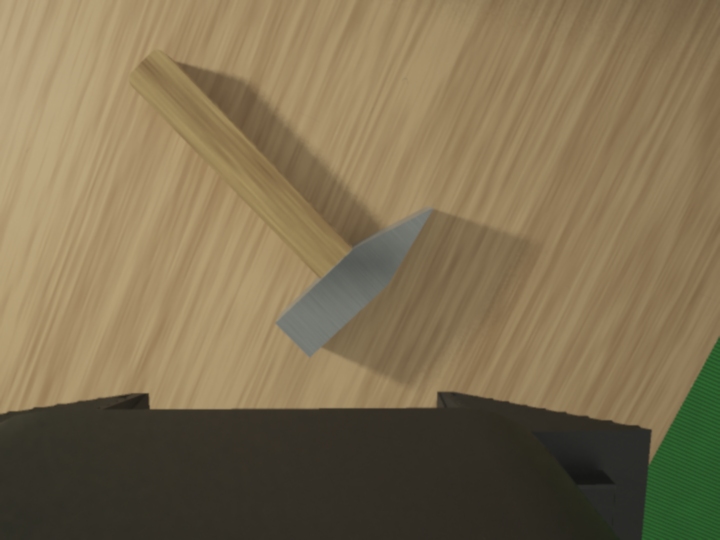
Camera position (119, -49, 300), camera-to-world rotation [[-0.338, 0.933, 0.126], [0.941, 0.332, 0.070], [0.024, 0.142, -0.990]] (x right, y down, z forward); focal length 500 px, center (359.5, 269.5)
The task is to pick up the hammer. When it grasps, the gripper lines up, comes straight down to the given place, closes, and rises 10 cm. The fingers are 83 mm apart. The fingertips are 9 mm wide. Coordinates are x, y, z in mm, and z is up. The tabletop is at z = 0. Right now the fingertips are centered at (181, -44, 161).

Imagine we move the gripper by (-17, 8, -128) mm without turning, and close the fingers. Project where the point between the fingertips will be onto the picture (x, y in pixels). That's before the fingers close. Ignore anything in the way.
(342, 285)

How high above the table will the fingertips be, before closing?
33 mm

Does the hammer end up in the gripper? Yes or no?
No
